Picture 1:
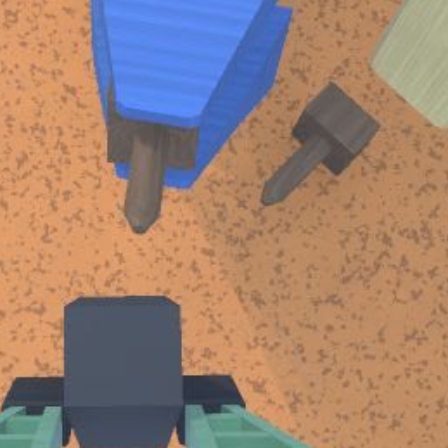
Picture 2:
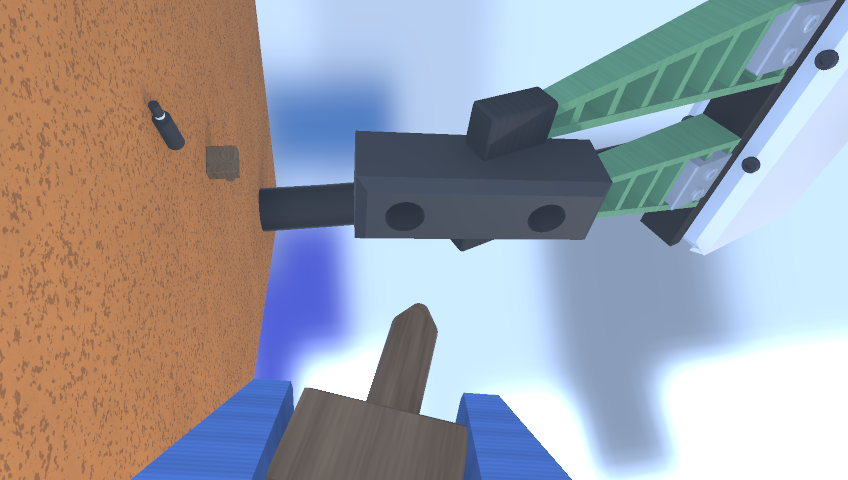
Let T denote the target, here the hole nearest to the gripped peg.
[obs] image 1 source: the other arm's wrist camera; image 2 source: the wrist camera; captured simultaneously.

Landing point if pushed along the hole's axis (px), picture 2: [407, 204]
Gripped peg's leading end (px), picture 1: [139, 230]
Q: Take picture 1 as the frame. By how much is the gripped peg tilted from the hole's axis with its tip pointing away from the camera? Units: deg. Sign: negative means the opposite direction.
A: -18
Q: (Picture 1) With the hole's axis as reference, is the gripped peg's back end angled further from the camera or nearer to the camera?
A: Further
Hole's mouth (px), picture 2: [404, 217]
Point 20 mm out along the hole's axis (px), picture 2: [414, 301]
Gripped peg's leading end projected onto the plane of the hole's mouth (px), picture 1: [141, 355]
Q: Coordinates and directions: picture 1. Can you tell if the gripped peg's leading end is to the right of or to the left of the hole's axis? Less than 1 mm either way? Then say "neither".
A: Right
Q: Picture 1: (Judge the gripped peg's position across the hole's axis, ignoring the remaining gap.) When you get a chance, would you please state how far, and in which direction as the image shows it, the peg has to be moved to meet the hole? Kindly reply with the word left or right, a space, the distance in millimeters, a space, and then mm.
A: left 3.4 mm
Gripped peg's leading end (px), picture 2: [420, 309]
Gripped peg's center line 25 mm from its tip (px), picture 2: [378, 459]
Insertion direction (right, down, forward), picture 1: [0.01, 0.98, -0.20]
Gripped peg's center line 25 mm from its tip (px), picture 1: [152, 131]
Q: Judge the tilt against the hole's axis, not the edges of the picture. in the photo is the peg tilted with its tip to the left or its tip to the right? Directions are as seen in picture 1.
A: left
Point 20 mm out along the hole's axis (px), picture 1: [121, 250]
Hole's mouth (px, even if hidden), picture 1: [122, 355]
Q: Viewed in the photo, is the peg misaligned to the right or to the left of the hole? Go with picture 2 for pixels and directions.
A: Right
